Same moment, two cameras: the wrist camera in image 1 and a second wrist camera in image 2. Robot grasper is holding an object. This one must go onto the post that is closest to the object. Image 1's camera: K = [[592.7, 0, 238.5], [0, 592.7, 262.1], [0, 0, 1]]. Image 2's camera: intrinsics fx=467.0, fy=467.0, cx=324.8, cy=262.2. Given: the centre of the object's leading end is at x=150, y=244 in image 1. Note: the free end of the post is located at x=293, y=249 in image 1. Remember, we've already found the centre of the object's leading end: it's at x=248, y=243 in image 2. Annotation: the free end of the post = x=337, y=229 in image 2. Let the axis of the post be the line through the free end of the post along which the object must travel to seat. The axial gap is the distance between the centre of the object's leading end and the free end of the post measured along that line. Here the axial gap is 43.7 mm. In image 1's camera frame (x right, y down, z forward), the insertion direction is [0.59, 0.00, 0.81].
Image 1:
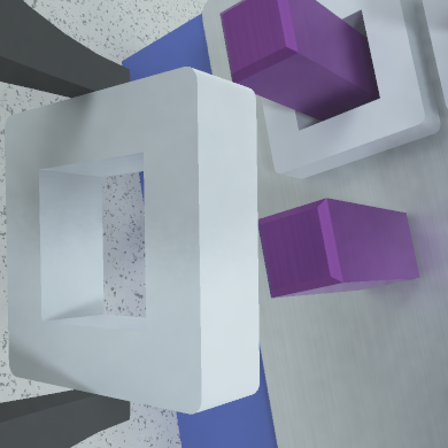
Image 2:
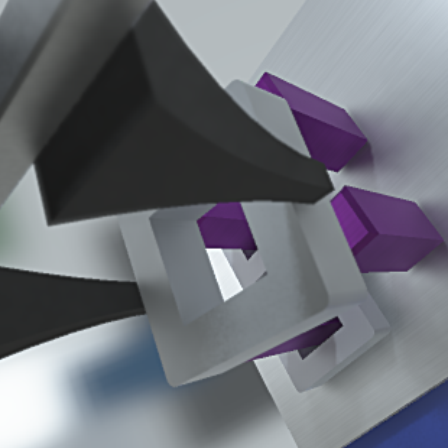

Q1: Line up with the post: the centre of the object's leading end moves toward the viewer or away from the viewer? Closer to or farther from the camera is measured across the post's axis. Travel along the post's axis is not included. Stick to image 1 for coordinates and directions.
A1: Toward
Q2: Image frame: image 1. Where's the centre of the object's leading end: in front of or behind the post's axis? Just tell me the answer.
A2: Behind
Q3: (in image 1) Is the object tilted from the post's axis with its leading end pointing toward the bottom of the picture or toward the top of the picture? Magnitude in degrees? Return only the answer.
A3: 1.3° up
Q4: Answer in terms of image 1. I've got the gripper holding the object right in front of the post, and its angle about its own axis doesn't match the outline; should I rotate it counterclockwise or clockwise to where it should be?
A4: Rotate it 12.2° counterclockwise.
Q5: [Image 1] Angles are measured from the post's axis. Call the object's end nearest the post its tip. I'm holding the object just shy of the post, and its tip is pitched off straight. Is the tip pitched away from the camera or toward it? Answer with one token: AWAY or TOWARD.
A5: TOWARD
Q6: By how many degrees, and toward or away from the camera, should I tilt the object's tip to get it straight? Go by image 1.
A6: 2.0 degrees, away from the camera.
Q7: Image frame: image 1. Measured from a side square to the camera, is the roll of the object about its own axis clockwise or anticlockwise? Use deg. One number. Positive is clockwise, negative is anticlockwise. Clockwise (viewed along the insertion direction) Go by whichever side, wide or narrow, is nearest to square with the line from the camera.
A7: -1.2
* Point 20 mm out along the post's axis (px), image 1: x=248, y=247
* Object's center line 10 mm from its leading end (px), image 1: x=110, y=244
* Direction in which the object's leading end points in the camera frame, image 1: [0.62, -0.02, 0.79]
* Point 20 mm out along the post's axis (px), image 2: x=299, y=225
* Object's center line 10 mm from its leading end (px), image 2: x=218, y=243
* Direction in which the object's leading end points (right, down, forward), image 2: [0.56, -0.02, 0.83]
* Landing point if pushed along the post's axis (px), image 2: x=343, y=248
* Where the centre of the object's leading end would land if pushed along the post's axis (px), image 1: x=270, y=248
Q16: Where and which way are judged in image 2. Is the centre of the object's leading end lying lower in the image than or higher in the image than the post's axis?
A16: Lower
